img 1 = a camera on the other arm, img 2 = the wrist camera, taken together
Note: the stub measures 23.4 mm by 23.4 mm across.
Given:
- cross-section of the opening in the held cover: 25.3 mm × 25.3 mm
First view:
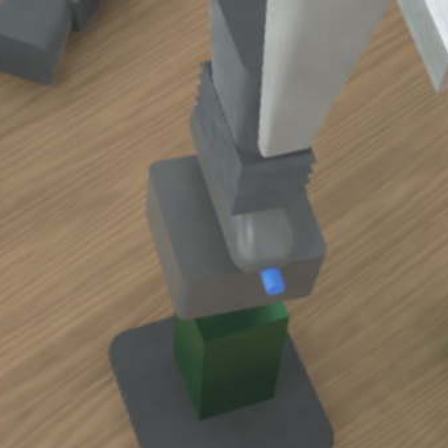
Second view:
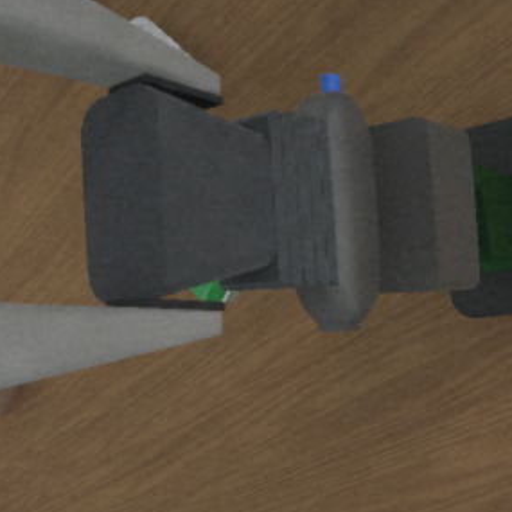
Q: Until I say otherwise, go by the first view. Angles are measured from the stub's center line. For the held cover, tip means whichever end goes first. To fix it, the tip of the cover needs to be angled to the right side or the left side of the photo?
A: It needs to be angled to the right side.

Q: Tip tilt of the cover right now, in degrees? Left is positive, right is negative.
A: +4°

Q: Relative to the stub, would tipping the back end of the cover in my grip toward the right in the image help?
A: No

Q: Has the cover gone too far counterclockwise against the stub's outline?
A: No

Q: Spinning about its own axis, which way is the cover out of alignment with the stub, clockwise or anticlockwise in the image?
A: It's out clockwise.

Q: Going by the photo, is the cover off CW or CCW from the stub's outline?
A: It's off 5° CW.

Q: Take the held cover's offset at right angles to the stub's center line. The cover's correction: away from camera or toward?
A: Away from the camera.

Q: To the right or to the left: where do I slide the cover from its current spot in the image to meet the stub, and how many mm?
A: To the right, 1.9 mm
